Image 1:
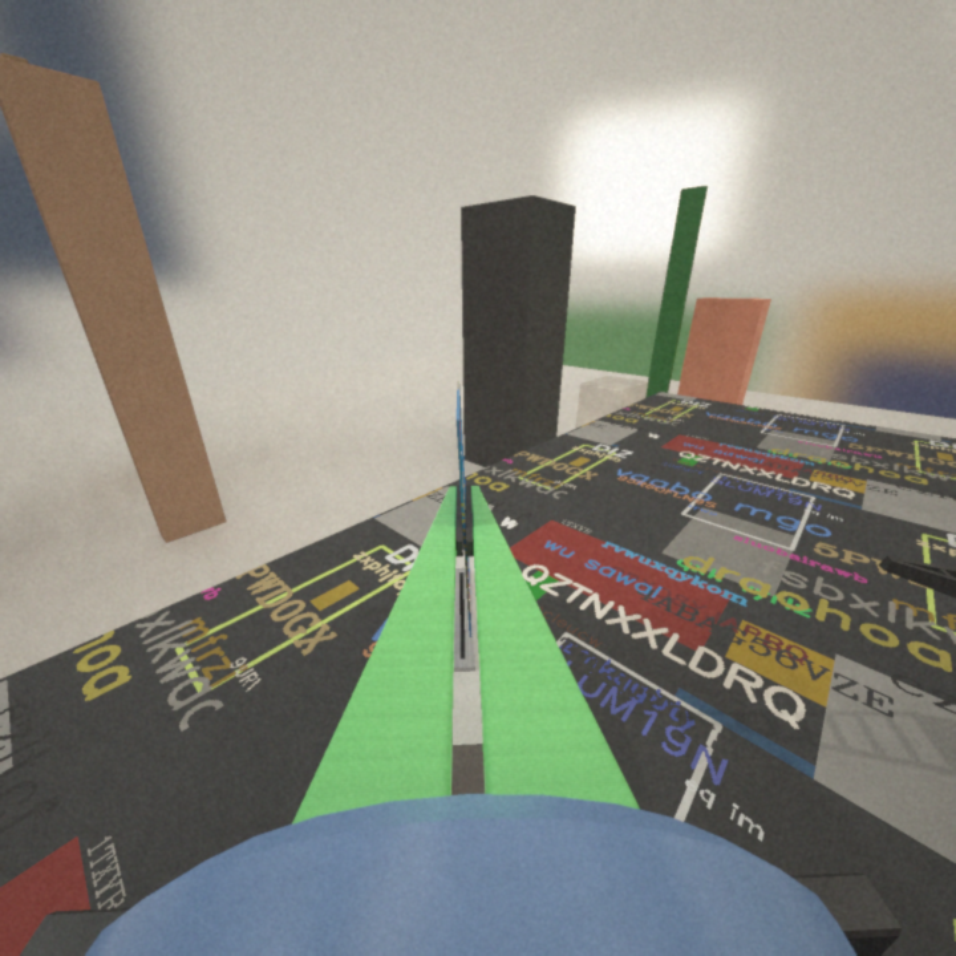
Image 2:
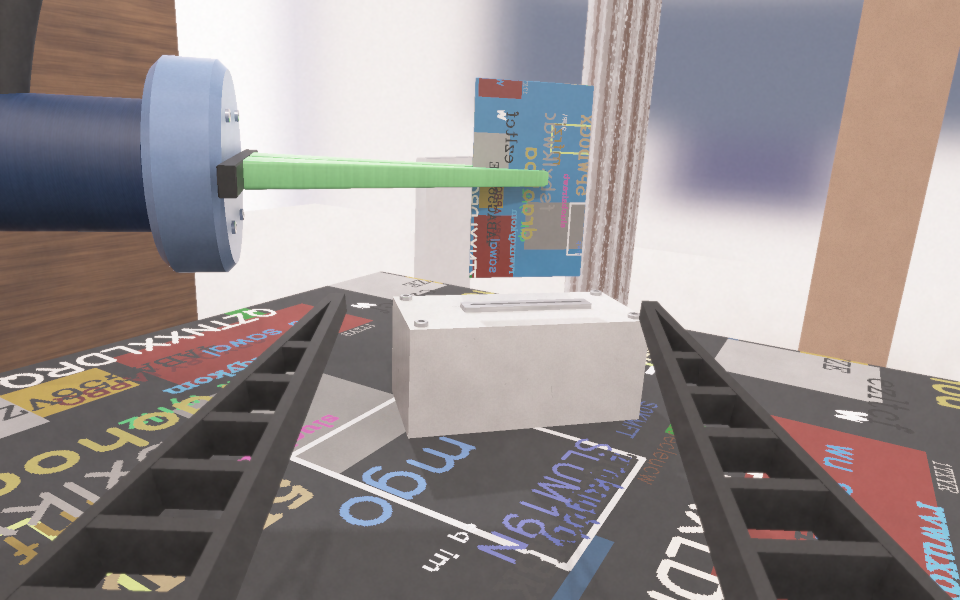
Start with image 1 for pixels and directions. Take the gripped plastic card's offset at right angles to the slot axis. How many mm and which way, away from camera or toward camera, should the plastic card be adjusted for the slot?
2.7 mm away from the camera.
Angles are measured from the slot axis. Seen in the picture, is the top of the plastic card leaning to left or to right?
left
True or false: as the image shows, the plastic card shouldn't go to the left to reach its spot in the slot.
False
